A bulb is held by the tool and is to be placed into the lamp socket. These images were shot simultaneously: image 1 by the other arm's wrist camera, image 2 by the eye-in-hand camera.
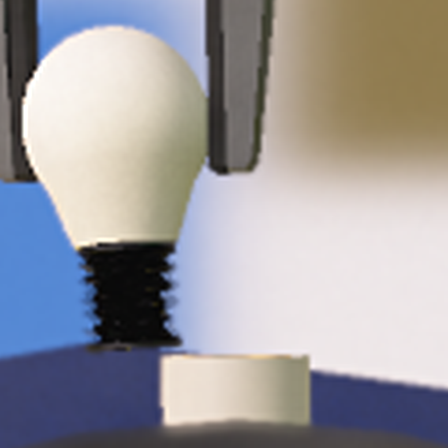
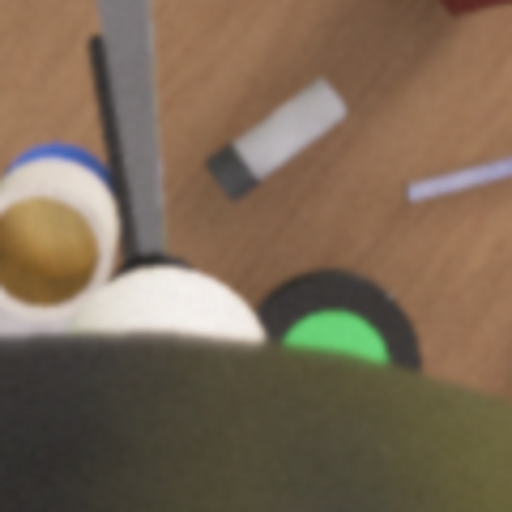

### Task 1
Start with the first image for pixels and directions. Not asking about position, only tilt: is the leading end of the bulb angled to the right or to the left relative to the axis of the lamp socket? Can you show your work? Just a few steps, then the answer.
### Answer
Leading end at (134, 349)
30 mm back along its center line: (114, 86)
If it were straight, that would be at (128, 84)
The difference has a component of 14.7 px to the left
At about 8.79 px/mm, that's 14.7 / 8.79 = 1.7 mm
Its back end leans asin(1.7 / 30) = 3° that way, so its leading end points to the right
So: right
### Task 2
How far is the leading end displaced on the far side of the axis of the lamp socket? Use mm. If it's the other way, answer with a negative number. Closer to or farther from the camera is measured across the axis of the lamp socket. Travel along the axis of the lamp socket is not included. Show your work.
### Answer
The first image: leading end at (134, 349), lamp socket at (236, 355)
The second image: leading end at (154, 299), lamp socket at (41, 253)
Let g be the gap along the axis, d the offset away from the first image's camera, and s the offset to the right in the first image
s ≈ -11.6 mm
In the first image it looks 0.8 mm out along the axis: 1.0 g + 0.02 d = 0.8
In the second image it looks 0.6 mm out along the axis: 0.29 g + 0.8 d + 0.52 s = 0.6
Solving: g = 0.6 mm, d = 8.1 mm
So: 8.1
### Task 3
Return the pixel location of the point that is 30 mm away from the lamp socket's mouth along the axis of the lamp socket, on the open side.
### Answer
(232, 75)
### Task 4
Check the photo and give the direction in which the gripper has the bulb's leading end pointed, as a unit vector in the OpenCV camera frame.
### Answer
[0.07, 0.99, 0.12]
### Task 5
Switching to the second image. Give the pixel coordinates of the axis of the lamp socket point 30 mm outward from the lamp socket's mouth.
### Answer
(11, 339)
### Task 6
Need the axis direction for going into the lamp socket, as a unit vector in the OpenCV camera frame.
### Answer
[0.00, -0.37, 0.93]
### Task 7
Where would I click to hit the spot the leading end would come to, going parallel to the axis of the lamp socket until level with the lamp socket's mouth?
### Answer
(154, 297)
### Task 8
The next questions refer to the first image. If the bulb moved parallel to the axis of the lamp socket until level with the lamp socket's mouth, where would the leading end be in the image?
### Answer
(134, 355)
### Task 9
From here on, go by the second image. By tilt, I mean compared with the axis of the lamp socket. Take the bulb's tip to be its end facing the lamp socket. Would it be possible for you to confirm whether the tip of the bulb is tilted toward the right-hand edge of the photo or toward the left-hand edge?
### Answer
It is tilted toward the left-hand edge.
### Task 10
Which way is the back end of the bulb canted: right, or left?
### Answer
It's canted right.
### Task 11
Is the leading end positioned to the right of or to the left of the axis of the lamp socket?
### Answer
right
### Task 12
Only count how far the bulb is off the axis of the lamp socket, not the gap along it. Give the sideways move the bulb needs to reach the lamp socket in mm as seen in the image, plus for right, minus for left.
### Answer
-13.9 mm
